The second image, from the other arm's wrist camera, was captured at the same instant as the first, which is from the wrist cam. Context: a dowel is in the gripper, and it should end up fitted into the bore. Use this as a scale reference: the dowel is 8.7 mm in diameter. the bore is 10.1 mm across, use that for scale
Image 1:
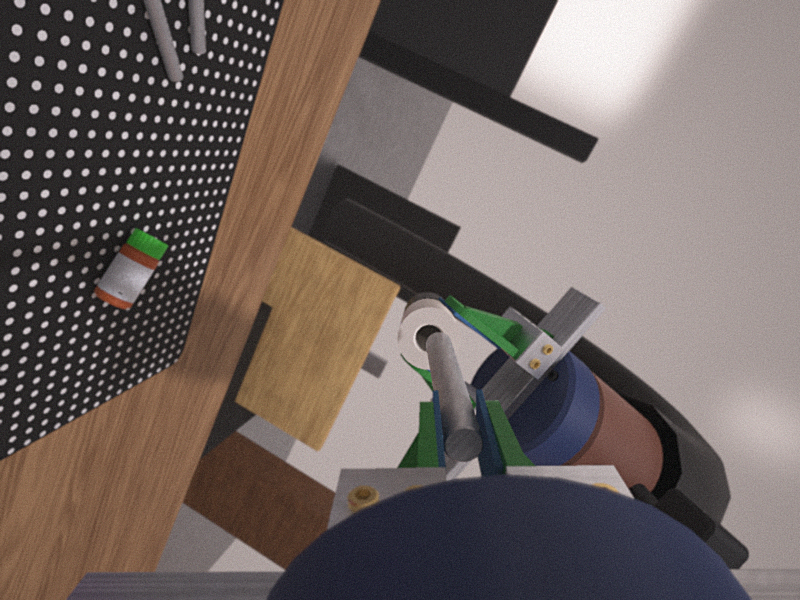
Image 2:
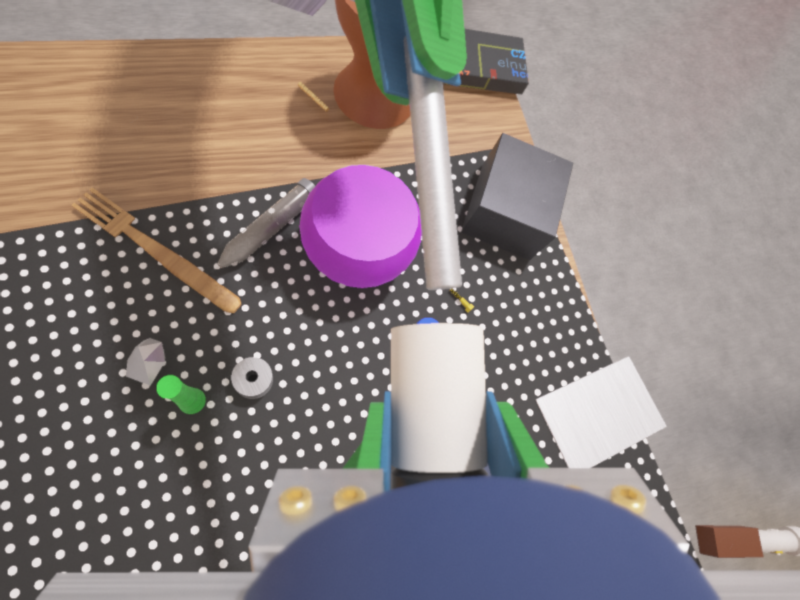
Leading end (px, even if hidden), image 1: (438, 344)
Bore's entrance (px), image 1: (429, 338)
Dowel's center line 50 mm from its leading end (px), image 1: (456, 414)
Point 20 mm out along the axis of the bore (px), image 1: (430, 350)
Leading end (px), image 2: (444, 288)
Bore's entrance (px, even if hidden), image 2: (436, 329)
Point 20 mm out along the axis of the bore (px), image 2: (435, 251)
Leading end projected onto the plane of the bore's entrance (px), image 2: (445, 328)
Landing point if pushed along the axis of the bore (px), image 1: (437, 338)
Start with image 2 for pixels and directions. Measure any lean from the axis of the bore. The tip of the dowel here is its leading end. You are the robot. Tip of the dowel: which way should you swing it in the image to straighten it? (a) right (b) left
b
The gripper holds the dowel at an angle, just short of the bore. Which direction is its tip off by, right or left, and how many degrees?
Right, 4 degrees
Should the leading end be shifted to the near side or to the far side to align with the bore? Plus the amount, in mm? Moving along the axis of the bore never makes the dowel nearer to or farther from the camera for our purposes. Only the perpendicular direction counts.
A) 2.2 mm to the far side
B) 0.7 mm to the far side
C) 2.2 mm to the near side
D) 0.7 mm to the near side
A
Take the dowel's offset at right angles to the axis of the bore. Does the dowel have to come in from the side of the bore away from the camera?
No
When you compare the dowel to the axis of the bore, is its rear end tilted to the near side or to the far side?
Near side
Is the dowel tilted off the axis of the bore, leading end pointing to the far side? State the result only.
Yes
